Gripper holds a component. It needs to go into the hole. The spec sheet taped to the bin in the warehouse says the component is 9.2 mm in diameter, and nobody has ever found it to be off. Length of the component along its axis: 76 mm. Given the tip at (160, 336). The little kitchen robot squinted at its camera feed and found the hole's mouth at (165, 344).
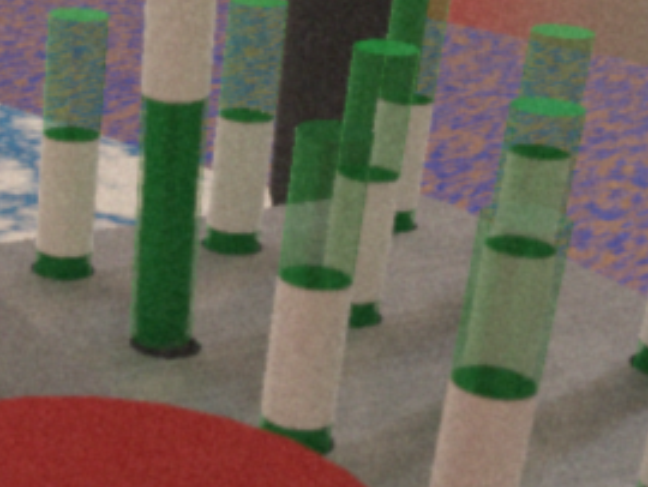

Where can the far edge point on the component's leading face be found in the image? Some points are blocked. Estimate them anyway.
(162, 324)
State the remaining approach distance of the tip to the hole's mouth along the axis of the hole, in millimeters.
0.5 mm
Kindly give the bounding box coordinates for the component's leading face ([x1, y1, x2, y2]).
[133, 324, 188, 349]
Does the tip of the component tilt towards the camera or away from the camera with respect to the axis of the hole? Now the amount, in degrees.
4° away
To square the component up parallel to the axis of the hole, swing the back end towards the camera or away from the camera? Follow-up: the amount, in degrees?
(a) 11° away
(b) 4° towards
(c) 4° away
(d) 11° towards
c
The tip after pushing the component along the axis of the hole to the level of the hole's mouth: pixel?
(160, 339)
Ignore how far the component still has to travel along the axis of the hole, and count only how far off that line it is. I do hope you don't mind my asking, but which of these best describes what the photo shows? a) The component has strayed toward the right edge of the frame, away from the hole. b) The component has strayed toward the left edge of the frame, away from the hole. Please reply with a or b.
b
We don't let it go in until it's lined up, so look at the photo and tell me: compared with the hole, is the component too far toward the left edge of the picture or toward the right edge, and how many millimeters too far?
Toward the left edge, 0.8 mm
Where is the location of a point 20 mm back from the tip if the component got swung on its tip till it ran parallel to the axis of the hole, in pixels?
(172, 209)
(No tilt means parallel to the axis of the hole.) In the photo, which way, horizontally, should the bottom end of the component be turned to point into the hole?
Left
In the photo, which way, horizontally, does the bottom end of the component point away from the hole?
Right
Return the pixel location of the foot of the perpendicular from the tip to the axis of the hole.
(165, 341)
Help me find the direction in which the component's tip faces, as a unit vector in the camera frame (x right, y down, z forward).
[0.02, 0.87, 0.50]
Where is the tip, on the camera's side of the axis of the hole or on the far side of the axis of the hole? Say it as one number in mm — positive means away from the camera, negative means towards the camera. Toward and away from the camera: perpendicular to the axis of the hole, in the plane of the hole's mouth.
1.8
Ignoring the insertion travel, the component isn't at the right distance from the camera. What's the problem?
It's too far from the camera.
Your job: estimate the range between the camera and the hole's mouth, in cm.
24.2 cm
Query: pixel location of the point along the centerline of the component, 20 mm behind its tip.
(168, 212)
